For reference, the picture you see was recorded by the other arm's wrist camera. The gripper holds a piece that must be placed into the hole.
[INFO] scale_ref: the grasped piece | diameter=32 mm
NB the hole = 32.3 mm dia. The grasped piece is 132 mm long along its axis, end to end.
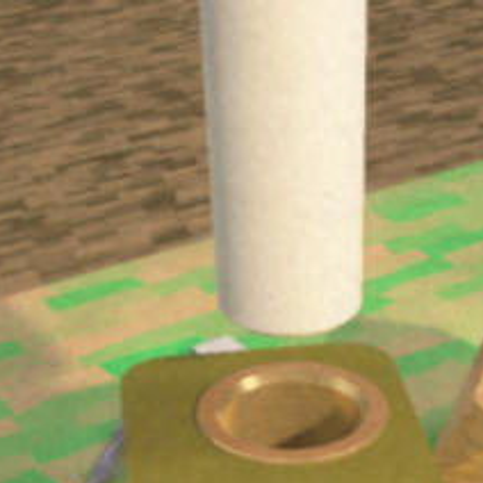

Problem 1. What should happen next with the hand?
It's lined up and straight, so slide it straight in.

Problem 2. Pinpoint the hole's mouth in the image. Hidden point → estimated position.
(292, 408)

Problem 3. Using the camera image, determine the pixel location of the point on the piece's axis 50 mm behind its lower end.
(284, 76)

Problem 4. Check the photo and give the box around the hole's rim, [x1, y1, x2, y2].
[223, 374, 360, 444]

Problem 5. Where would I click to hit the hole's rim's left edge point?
(223, 409)

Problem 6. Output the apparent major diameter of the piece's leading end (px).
125 px

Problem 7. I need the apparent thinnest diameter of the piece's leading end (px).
57 px

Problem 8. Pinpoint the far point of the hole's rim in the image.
(291, 374)

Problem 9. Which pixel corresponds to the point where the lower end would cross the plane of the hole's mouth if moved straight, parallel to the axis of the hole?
(291, 408)
